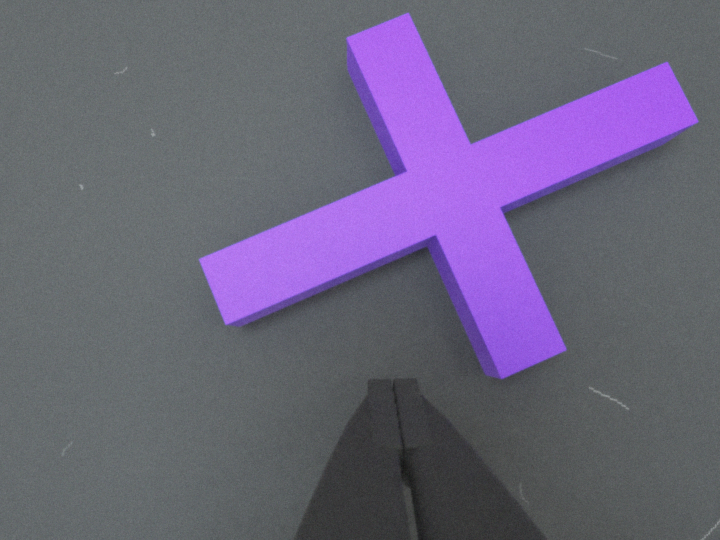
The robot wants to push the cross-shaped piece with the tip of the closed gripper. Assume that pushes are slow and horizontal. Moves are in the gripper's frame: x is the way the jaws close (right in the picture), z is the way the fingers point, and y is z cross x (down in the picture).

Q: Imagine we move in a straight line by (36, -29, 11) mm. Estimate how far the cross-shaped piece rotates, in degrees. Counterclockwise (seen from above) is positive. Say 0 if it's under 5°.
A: 21
